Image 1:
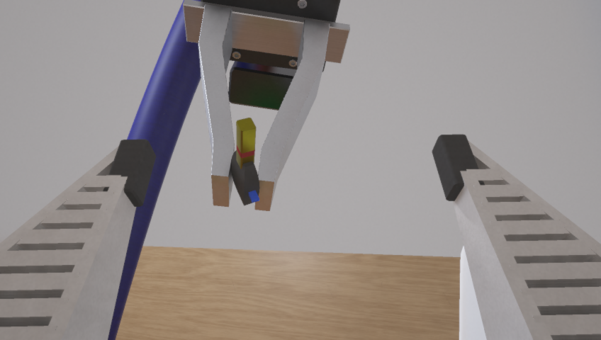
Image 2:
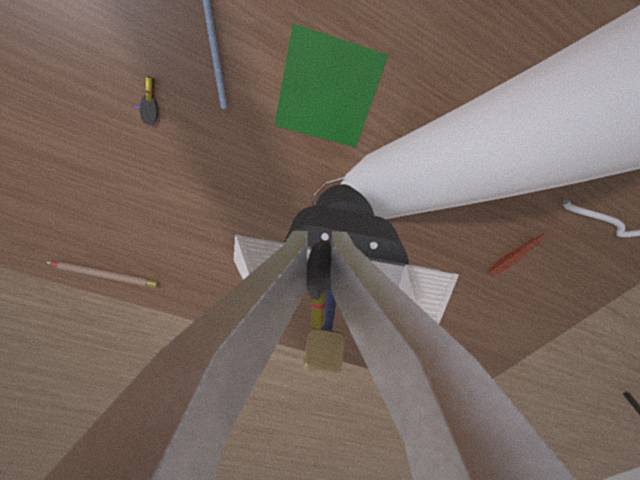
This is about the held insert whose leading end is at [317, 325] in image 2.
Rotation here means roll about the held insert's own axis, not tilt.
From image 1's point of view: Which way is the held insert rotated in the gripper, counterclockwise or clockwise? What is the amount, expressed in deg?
Counterclockwise, 28°

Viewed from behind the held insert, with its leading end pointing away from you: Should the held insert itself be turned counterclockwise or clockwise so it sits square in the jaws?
Counterclockwise
